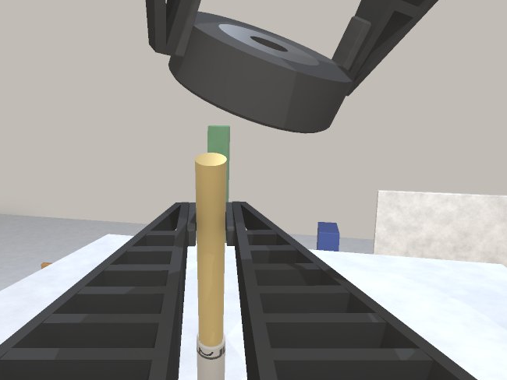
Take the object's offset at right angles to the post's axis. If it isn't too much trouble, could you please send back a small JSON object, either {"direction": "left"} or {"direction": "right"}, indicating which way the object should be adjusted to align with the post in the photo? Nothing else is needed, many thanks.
{"direction": "left"}
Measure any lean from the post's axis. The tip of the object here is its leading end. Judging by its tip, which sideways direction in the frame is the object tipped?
Left
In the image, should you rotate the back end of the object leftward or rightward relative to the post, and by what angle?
Leftward, 19°
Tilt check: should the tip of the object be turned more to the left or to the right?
right
